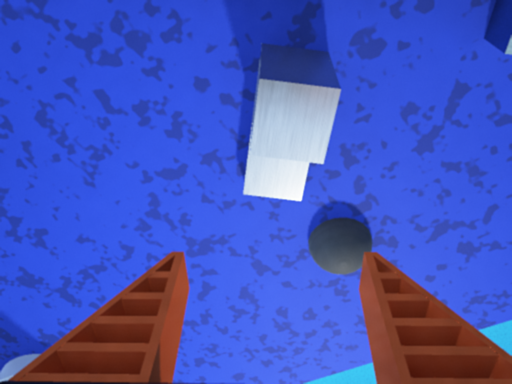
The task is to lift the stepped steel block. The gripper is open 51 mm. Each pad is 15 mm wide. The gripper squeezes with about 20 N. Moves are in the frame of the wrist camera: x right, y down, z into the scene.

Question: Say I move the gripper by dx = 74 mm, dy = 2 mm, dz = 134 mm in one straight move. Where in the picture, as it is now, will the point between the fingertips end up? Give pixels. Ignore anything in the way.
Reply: (389, 234)

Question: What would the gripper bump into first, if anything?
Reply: The dome

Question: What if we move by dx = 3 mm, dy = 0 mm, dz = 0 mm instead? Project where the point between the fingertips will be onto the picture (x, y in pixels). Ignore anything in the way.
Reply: (283, 270)

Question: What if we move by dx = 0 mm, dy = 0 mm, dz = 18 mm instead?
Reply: (271, 261)

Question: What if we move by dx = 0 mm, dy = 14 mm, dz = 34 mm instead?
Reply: (269, 292)

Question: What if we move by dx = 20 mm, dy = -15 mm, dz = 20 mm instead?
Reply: (331, 216)

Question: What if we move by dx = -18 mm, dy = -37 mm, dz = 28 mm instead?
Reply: (218, 153)

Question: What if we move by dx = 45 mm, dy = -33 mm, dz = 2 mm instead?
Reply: (422, 157)

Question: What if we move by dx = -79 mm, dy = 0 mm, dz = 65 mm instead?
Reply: (87, 244)
